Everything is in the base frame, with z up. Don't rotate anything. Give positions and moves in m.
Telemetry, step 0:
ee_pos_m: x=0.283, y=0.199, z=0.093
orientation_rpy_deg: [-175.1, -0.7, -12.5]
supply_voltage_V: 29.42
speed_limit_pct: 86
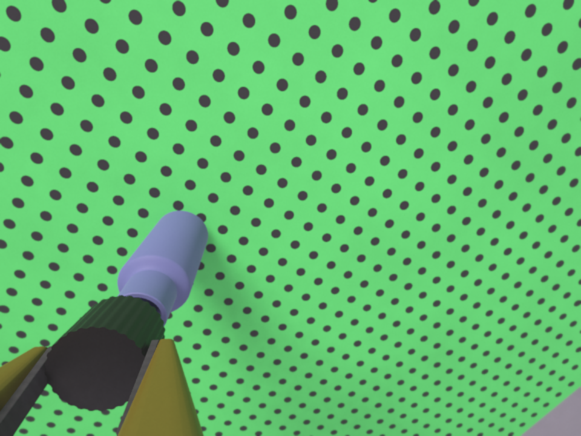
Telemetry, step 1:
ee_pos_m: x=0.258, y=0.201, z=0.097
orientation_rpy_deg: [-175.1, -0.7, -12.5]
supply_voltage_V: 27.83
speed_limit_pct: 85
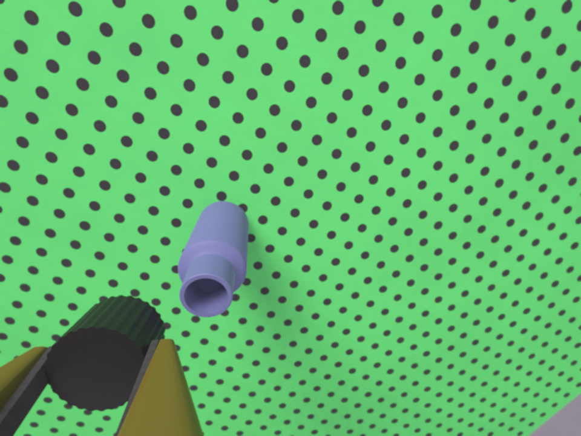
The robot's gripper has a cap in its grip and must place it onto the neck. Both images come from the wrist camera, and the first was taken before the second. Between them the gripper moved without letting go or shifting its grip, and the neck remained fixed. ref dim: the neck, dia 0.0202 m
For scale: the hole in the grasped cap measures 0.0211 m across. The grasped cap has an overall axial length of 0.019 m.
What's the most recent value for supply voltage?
27.83 V

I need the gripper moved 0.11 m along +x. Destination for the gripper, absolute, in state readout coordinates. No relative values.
x=0.368, y=0.201, z=0.097

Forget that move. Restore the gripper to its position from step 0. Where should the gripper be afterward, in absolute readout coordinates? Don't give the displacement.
x=0.283, y=0.199, z=0.093
